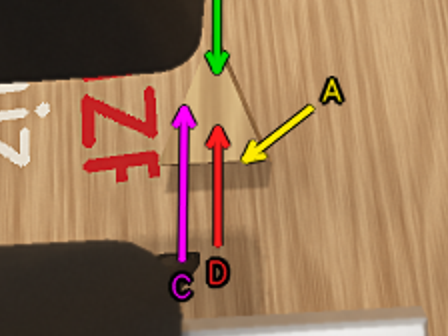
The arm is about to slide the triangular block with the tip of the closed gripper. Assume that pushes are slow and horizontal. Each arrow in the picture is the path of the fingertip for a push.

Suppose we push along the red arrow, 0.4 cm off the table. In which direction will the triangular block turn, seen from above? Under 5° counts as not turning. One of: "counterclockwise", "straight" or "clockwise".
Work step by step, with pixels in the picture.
The push goes from (217, 244) to (217, 129).
In the picture, it goes mostly up.
The center of mass is at (216, 120).
The push's line passes through the center of mass.
Pushing up, through the center of mass, slides it with almost no turn.
Answer: straight
